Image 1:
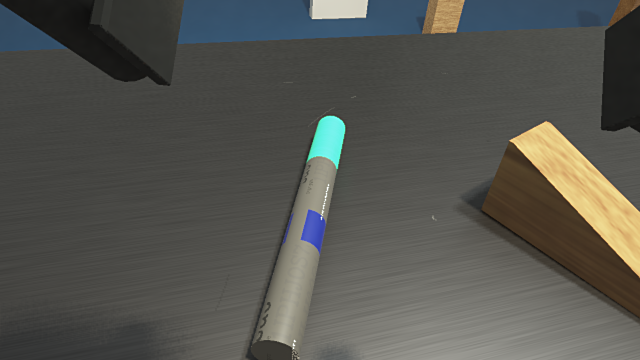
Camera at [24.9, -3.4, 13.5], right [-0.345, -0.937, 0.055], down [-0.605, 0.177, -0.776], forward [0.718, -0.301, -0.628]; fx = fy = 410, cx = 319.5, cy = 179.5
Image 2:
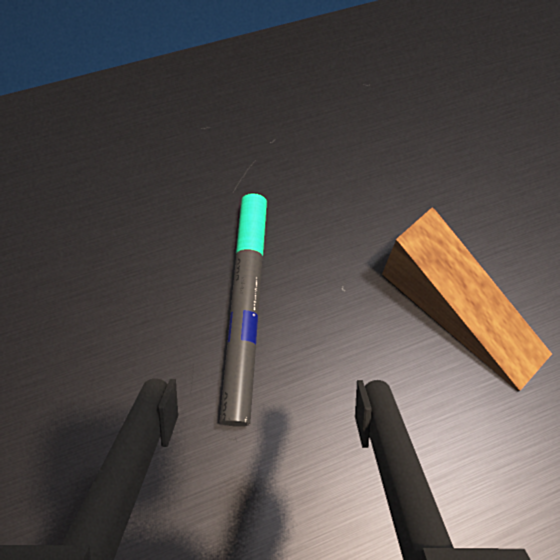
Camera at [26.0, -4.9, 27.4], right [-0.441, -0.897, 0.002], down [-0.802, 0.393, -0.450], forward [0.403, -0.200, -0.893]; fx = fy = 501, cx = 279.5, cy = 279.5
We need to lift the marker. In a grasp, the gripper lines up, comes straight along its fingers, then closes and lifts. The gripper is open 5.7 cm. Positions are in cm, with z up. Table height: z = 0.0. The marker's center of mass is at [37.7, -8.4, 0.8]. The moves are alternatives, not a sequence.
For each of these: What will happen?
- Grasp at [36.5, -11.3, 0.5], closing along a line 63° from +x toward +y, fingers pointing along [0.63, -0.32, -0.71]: A finger hits the marker on the way in.
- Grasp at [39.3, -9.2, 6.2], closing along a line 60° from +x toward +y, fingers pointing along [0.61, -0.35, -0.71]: The fingers miss it, and close on air.
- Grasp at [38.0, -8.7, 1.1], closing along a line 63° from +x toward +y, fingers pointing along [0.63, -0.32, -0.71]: It's held firmly, and lifts cleanly.
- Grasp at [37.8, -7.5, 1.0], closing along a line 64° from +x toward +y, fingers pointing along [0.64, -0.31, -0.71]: It's held firmly, and lifts cleanly.
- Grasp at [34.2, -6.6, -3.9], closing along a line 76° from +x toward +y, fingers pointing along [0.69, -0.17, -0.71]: A finger hits the table on the way in.
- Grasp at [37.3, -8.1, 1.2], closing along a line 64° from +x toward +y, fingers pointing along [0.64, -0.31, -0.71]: It's held firmly, and lifts cleanly.
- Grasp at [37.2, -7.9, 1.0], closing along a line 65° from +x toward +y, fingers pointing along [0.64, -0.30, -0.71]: It's held firmly, and lifts cleanly.
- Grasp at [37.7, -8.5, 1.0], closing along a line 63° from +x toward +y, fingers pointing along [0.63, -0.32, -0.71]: It's held firmly, and lifts cleanly.
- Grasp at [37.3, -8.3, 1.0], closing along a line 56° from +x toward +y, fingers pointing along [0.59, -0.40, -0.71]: It's held firmly, and lifts cleanly.
